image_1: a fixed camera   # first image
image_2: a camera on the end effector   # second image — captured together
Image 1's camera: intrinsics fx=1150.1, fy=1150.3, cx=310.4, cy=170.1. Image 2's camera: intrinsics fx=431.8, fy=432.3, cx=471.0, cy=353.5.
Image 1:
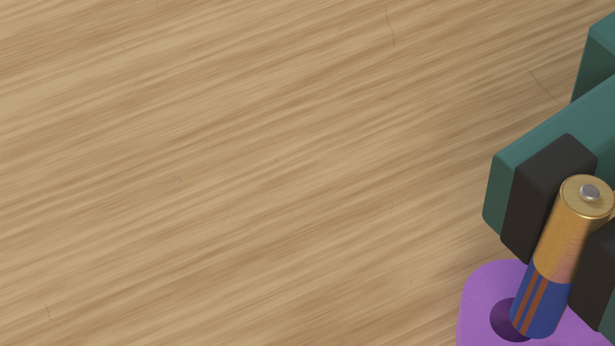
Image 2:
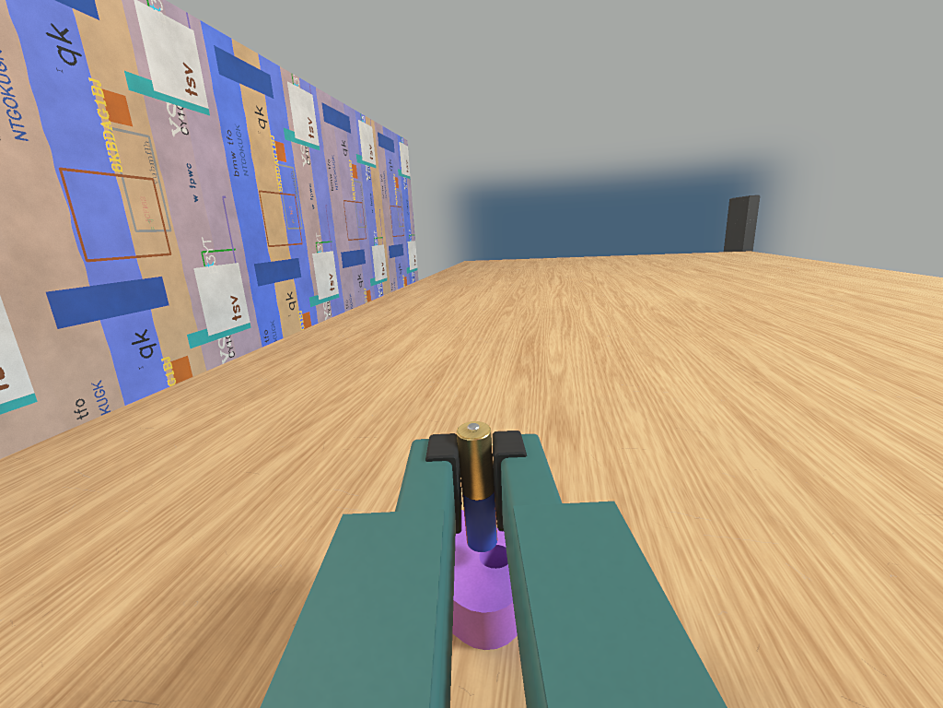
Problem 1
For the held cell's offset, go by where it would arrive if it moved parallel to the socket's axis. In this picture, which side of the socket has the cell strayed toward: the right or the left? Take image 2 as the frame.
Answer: It has strayed toward the left.
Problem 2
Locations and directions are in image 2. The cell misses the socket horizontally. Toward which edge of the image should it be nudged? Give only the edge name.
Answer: right
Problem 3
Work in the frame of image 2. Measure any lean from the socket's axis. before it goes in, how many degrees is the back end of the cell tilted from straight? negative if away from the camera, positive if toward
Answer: +6°
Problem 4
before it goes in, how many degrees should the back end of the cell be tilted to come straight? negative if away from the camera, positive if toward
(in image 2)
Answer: -6°
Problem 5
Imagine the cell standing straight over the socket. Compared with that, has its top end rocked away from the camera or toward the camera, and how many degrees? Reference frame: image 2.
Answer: Toward the camera, 6 degrees.
